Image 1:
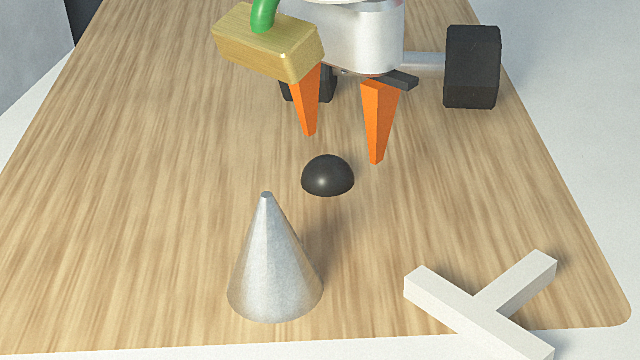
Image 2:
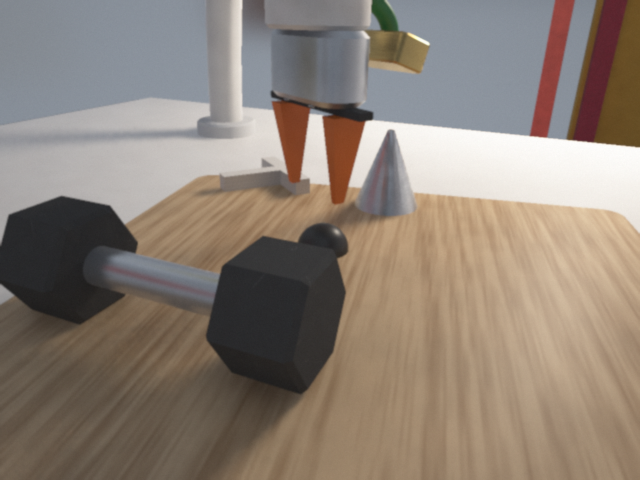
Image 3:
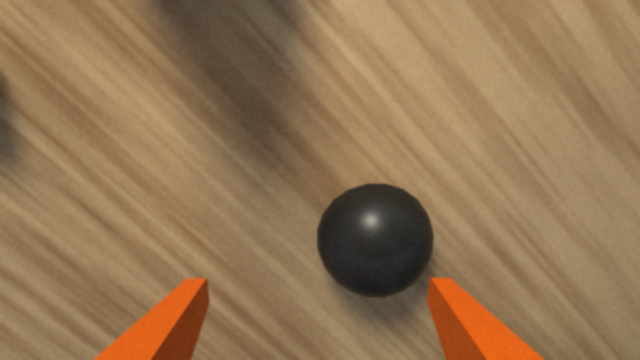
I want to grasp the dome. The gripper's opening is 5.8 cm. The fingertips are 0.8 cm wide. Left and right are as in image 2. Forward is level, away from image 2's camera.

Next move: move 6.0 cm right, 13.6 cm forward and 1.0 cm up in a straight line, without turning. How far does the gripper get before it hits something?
About 10.9 cm
